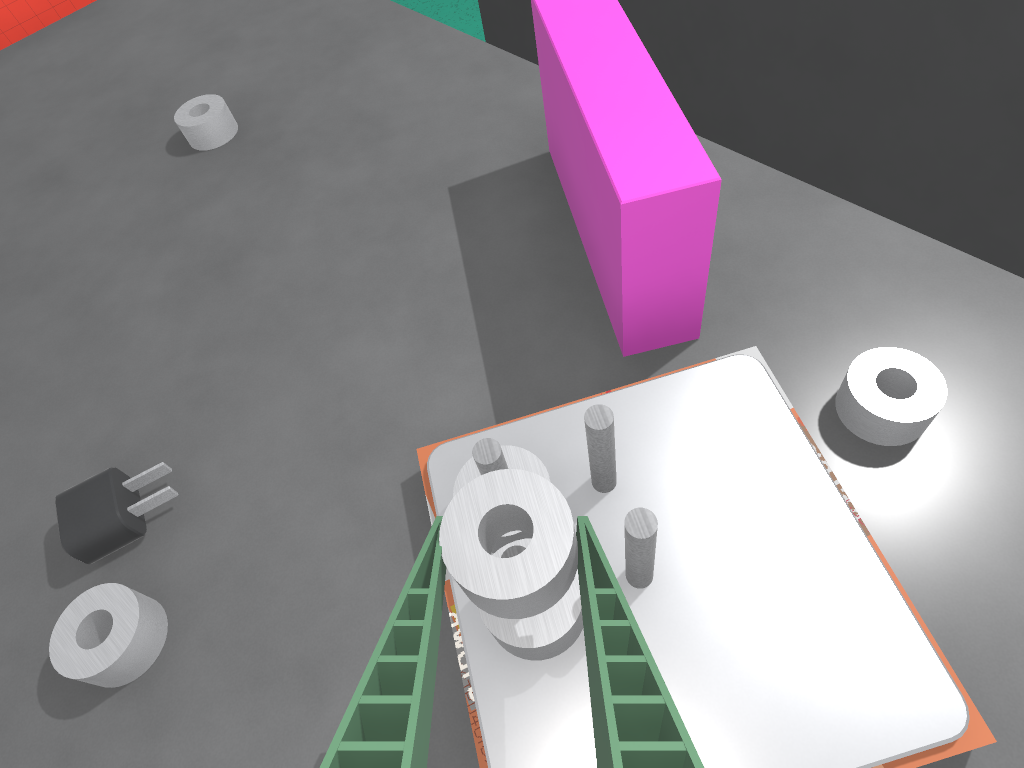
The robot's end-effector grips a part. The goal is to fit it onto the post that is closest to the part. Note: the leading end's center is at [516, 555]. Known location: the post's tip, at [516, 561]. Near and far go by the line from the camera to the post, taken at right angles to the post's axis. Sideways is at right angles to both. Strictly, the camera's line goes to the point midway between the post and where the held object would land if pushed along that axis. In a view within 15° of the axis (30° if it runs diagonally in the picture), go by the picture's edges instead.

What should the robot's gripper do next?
It's lined up and straight, so push it straight on.

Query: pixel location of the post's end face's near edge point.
[522, 576]

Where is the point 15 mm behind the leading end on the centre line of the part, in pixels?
[507, 534]

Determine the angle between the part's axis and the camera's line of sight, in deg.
21 degrees

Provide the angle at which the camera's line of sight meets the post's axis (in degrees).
20 degrees

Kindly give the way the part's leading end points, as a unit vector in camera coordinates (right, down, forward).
[0.15, 0.55, 0.82]

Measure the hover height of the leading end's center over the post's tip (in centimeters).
0.33 cm

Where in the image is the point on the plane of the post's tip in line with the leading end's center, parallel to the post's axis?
[518, 559]

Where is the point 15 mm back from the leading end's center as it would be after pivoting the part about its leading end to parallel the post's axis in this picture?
[507, 534]
